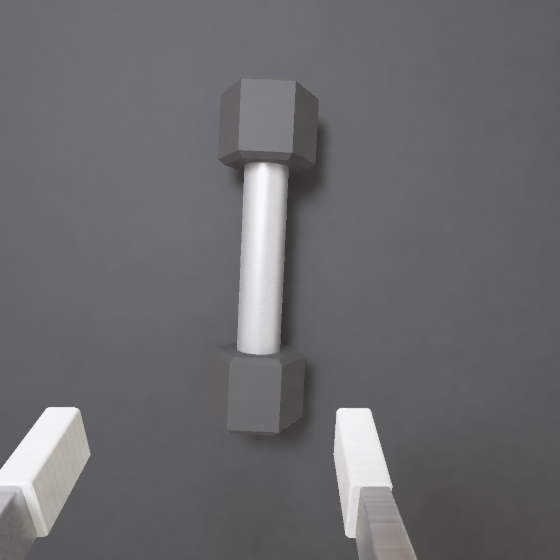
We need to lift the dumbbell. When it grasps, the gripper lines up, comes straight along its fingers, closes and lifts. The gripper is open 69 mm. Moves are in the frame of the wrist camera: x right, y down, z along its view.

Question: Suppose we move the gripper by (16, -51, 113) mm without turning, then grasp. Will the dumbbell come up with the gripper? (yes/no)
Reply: yes

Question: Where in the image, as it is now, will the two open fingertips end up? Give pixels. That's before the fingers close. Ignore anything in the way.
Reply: (211, 263) and (337, 263)

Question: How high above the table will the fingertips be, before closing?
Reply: 24 mm

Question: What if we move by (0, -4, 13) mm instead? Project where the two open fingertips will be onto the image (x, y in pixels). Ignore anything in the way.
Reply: (105, 404) and (329, 405)

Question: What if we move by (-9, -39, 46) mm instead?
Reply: (117, 287) and (295, 287)
